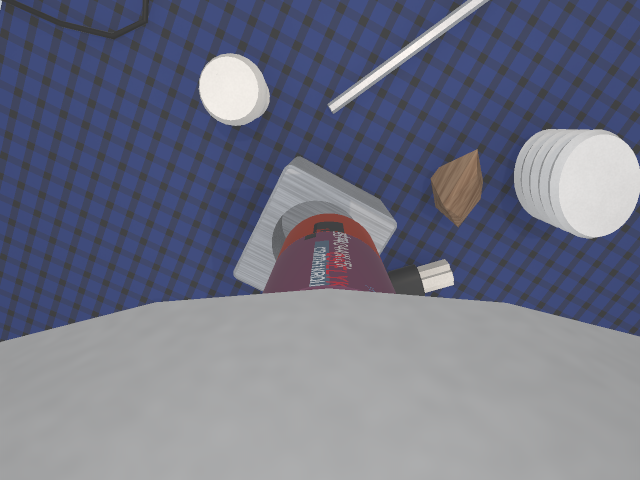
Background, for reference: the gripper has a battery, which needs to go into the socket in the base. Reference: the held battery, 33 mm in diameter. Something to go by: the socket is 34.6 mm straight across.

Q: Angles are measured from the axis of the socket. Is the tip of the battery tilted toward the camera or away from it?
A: away

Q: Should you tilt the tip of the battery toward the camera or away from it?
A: toward

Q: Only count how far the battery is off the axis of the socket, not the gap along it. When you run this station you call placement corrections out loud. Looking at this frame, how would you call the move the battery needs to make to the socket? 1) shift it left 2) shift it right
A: 1

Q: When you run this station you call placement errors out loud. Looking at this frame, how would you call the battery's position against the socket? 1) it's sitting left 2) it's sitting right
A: 2

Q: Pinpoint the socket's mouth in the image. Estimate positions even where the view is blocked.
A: (316, 244)

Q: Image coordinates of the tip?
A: (328, 260)

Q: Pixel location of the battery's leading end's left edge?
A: (280, 257)

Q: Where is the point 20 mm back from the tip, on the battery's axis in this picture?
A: (328, 282)

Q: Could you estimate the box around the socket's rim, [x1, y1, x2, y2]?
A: [271, 200, 361, 285]

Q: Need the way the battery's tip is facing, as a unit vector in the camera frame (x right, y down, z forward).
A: [0.02, -0.27, 0.96]

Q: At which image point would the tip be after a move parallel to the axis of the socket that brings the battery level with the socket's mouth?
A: (328, 245)

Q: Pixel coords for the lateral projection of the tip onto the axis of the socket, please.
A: (315, 259)

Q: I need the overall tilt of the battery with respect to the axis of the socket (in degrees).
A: 2°
